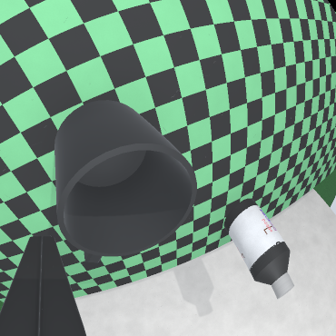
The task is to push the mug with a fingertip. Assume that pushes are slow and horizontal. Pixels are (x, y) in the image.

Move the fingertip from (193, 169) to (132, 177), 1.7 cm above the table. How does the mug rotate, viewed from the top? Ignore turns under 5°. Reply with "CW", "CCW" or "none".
CW
